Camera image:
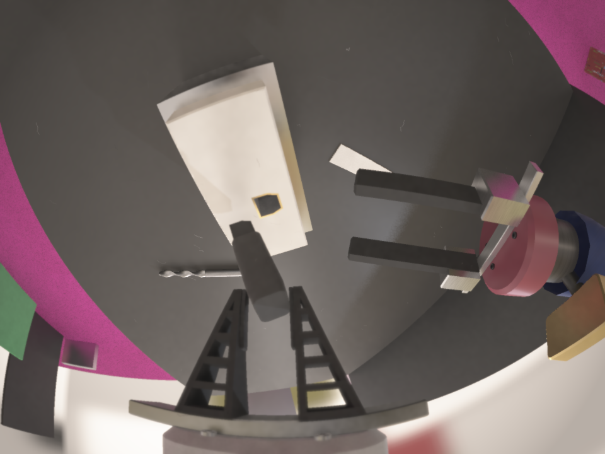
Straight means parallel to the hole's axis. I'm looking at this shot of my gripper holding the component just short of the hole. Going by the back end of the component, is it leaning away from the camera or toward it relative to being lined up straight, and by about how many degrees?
Toward the camera, 8°
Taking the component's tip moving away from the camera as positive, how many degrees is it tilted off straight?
8°
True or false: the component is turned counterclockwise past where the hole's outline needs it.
False
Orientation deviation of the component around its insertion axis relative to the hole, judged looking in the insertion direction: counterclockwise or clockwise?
clockwise
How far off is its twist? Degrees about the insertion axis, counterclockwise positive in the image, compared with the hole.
-7
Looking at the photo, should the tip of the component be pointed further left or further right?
It should be pointed further right.
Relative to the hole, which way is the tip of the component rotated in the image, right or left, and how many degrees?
Left, 10 degrees
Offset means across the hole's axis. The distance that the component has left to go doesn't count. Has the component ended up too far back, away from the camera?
Yes
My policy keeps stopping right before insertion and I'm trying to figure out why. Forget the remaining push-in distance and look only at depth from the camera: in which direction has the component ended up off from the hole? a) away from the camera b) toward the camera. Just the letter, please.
a
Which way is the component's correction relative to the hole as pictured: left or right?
Right
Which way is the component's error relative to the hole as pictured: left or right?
Left
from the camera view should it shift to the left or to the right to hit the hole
to the right
